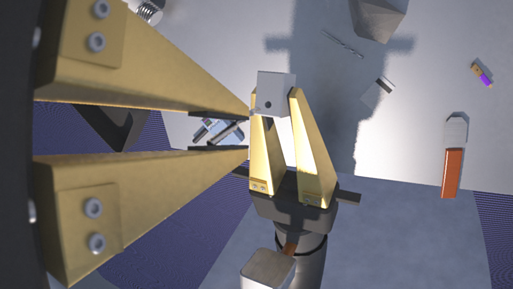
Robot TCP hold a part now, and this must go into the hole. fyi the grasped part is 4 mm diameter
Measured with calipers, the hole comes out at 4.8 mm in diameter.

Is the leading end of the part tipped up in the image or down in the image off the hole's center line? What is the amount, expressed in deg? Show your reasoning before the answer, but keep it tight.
Leading end at (257, 108)
50 mm back along its center line: (211, 142)
If it were straight, that would be at (208, 115)
The difference has a component of 27.6 px down in the image
At about 2.23 px/mm, that's 27.6 / 2.23 = 12.4 mm
Its tail end leans asin(12.4 / 50) = 14° that way, so its leading end points up in the image
Final answer: up, 14 degrees
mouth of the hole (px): (268, 104)
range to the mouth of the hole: 18.4 cm
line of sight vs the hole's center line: 24 degrees
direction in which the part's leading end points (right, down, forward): [0.43, -0.41, 0.81]
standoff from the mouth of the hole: 14.9 mm
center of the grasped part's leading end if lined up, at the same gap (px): (257, 105)
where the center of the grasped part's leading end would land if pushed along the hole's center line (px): (268, 107)
